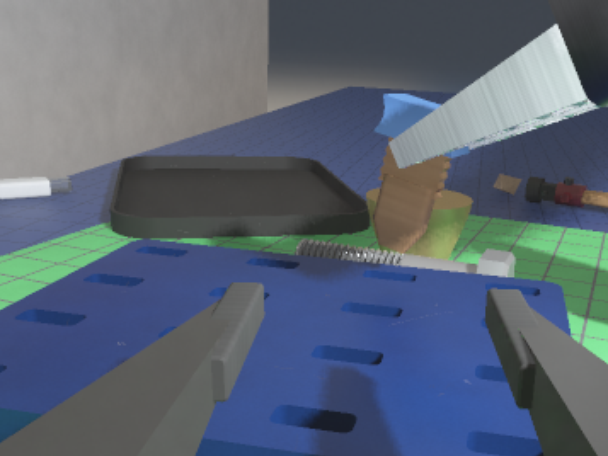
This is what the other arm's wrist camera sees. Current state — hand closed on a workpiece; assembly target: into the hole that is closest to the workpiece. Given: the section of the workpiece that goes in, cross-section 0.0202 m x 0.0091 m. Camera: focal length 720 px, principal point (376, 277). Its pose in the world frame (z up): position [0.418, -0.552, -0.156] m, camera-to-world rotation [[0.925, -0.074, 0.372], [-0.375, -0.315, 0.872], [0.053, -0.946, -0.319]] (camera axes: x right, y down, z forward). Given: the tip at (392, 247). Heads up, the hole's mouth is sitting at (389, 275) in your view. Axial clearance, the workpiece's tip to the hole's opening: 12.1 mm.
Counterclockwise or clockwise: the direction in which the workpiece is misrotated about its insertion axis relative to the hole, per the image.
clockwise
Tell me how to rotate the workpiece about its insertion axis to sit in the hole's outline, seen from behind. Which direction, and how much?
Counterclockwise, 14 degrees
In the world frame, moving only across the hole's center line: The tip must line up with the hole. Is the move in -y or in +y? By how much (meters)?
+y, 0.0019 m
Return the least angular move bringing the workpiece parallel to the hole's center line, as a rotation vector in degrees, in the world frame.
[-7, -10, 0]
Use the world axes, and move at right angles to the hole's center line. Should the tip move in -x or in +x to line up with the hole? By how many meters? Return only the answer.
+x, 0.0003 m
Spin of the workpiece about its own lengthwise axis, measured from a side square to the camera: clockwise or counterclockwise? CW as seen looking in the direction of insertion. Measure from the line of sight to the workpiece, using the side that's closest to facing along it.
Clockwise
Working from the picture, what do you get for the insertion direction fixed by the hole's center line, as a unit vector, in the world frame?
[0.00, 0.00, -1.00]
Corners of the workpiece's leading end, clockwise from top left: (378, 244), (383, 241), (407, 251), (402, 253)
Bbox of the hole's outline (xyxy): [361, 269, 417, 282]
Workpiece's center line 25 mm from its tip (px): (410, 185)
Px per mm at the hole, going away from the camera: 0.8
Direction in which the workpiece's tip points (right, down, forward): [-0.25, 0.90, 0.35]
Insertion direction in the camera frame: [-0.05, 0.95, 0.32]
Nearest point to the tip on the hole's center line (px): (391, 246)
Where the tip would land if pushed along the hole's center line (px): (390, 277)
